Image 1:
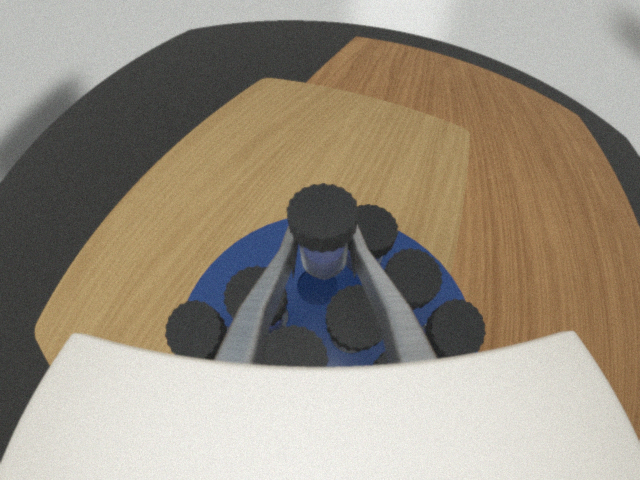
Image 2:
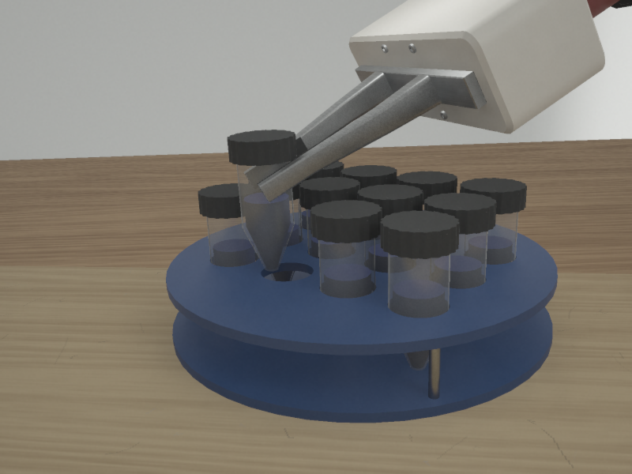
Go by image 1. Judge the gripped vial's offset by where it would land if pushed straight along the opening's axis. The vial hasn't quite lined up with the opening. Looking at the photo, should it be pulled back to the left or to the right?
It should be pulled back to the left.
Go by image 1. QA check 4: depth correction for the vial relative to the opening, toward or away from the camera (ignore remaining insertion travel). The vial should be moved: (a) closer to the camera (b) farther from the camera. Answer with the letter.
a
